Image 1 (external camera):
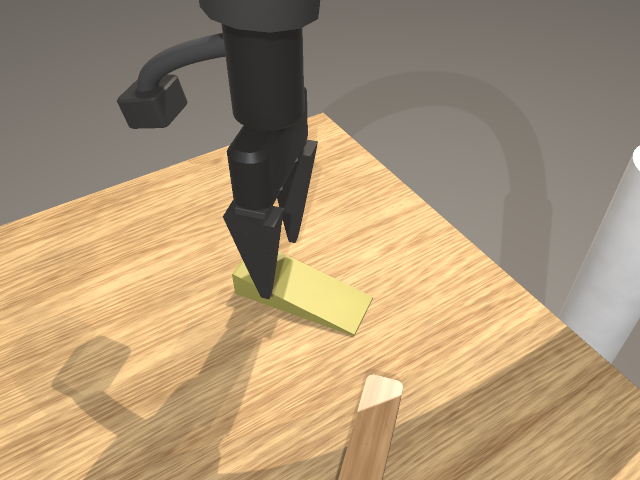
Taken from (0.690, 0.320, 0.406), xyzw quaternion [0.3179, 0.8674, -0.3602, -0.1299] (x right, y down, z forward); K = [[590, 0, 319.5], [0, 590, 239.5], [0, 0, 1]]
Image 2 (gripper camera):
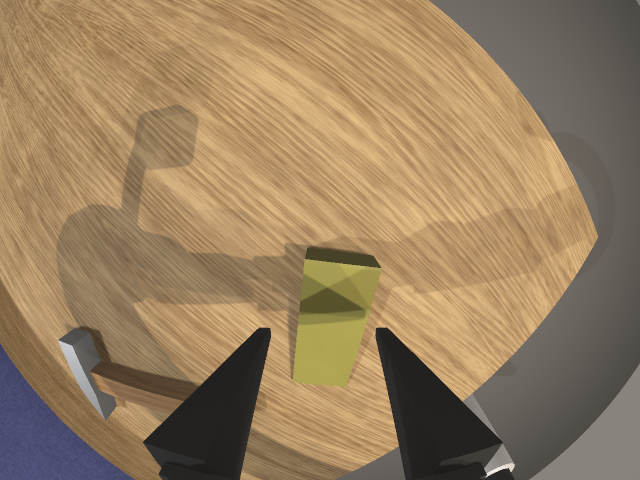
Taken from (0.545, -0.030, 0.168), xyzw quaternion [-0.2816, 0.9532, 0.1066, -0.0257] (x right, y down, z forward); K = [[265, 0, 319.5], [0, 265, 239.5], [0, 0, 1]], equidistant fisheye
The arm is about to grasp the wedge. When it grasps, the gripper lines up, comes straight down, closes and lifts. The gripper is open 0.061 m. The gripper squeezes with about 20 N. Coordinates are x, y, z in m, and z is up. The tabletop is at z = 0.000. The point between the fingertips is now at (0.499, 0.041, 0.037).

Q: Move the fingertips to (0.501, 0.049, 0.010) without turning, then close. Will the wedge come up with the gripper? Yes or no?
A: No

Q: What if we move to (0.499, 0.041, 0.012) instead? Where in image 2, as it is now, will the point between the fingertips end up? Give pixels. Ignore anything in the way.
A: (323, 312)

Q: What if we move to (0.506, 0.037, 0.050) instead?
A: (317, 335)

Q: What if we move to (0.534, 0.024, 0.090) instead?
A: (266, 334)

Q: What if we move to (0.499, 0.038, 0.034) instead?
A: (326, 326)
